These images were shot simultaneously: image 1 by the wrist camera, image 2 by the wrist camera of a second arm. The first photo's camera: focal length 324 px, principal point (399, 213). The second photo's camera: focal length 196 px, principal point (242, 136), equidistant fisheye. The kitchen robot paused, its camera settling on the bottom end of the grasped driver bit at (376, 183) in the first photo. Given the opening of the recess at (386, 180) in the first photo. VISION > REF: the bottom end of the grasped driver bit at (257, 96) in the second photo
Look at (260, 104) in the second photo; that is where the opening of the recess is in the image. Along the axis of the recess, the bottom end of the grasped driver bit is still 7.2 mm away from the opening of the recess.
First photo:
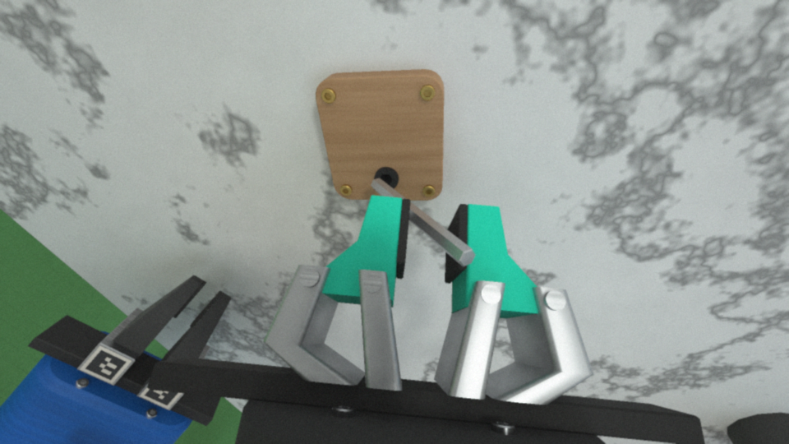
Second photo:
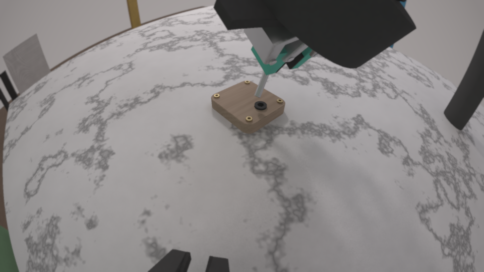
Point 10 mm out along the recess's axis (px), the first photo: (382, 193)
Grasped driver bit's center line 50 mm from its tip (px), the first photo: (452, 245)
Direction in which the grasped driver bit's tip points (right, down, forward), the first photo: [-0.45, -0.39, 0.81]
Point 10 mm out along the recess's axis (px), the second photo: (261, 94)
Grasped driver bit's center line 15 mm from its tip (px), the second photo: (264, 78)
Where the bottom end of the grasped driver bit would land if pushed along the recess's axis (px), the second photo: (256, 104)
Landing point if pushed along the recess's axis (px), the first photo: (379, 174)
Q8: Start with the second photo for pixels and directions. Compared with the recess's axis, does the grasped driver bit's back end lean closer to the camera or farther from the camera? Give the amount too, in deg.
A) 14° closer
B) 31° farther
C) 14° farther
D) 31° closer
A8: B
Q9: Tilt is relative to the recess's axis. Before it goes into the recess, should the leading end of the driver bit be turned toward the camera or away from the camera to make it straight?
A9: away
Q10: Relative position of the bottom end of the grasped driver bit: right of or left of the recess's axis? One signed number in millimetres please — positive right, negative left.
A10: -3.4
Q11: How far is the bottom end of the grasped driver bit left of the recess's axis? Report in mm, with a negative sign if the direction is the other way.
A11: 3.4
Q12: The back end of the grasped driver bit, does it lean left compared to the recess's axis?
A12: No
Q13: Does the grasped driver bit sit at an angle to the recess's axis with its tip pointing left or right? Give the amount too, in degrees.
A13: Left, 16°
